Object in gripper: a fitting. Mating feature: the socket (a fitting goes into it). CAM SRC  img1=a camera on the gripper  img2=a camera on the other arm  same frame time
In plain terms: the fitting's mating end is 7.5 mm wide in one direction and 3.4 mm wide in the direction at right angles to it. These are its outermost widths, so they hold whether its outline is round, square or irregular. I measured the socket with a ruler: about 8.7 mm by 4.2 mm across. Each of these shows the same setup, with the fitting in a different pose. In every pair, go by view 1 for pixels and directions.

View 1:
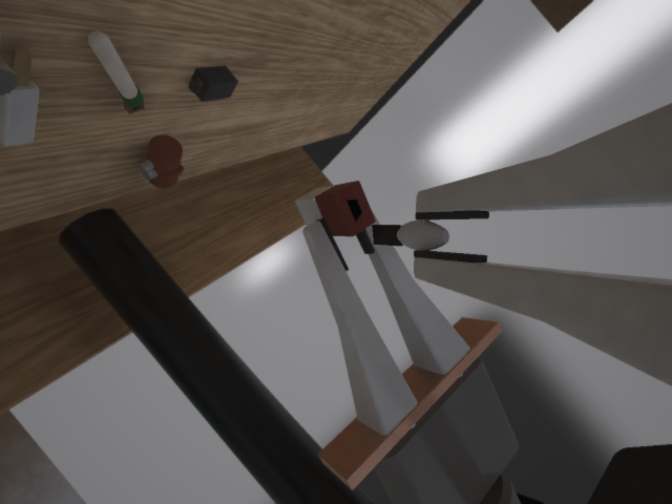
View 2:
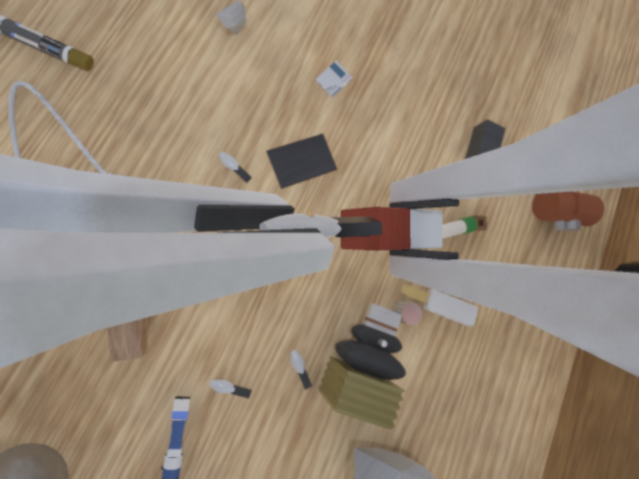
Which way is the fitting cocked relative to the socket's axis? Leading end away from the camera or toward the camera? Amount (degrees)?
Away, 2 degrees
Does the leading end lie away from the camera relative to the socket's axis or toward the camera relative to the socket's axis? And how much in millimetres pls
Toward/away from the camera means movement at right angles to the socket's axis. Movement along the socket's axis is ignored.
Away, 5.9 mm
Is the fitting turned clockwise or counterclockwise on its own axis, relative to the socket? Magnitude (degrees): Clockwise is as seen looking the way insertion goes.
Clockwise, 20 degrees
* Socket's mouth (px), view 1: (355, 208)
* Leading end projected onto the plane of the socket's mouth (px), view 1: (368, 234)
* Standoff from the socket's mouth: 4.6 mm

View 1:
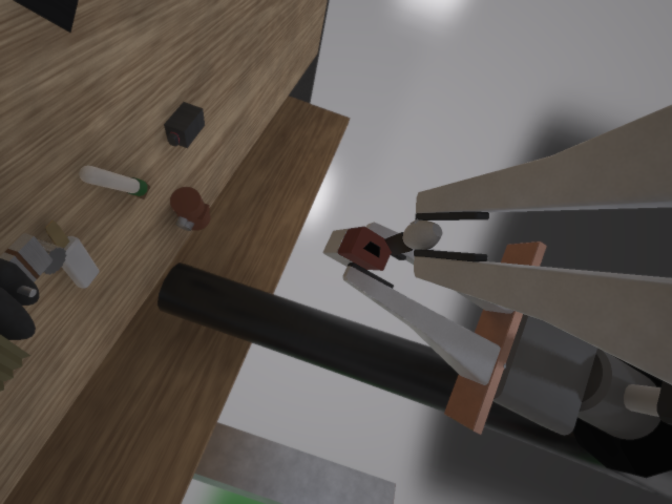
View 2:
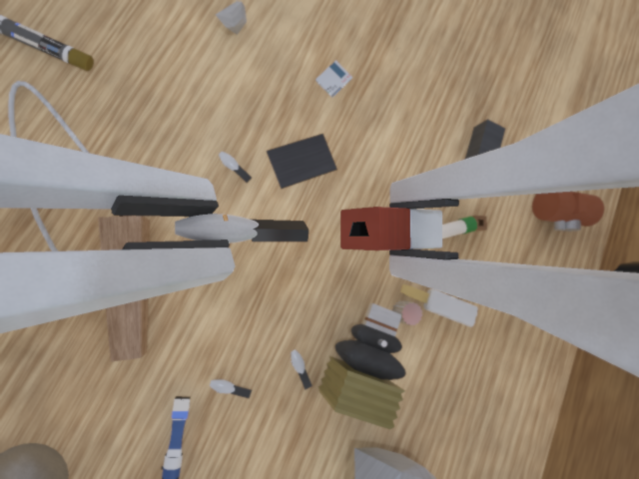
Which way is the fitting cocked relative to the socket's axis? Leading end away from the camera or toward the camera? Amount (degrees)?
Away, 10 degrees
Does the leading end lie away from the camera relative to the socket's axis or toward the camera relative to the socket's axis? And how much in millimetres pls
Toward, 2.4 mm
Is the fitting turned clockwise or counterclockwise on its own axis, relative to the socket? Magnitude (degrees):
Clockwise, 35 degrees
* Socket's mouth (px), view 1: (373, 248)
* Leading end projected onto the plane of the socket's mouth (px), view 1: (368, 246)
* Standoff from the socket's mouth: 18.8 mm
